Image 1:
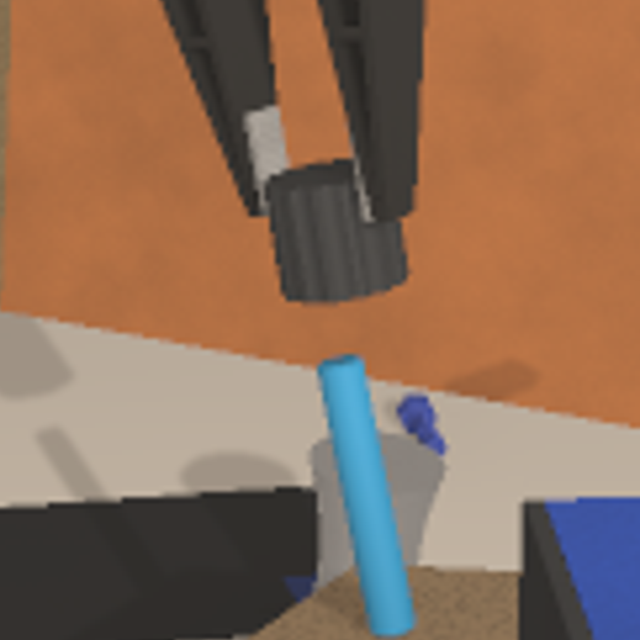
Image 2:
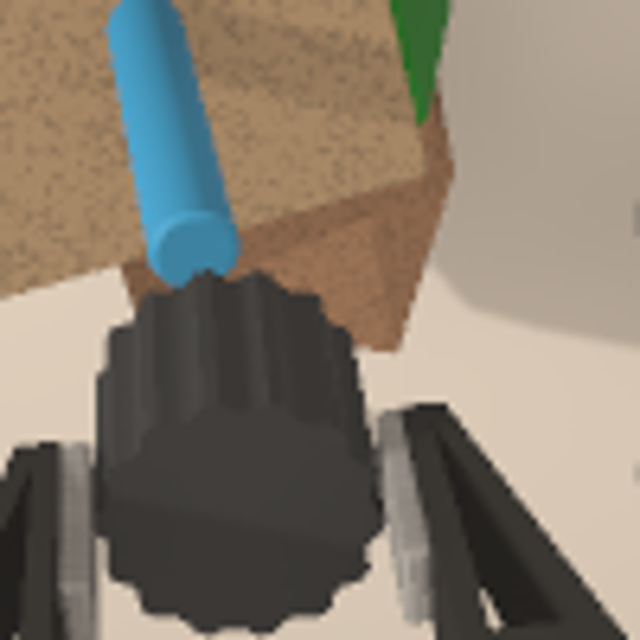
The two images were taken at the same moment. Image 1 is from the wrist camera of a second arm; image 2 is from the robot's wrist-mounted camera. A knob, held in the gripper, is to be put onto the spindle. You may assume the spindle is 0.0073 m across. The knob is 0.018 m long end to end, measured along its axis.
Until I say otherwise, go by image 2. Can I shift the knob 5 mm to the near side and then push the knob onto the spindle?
No. Tilt the knob's tail end 4° right and 2° to the far side, pivoting on its leading end. Then make that move, and push it straight on.

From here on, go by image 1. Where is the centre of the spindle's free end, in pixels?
[339, 360]

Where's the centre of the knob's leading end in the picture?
[345, 284]

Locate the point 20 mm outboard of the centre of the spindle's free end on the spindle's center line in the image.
[313, 233]

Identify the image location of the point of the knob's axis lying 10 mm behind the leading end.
[335, 222]

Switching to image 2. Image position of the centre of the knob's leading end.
[228, 383]

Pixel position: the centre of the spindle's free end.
[194, 253]

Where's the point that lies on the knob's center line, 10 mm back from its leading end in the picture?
[234, 458]

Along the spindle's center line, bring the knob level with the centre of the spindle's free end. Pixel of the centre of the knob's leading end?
[211, 309]

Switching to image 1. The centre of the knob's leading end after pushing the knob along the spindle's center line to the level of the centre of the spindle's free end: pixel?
[358, 350]
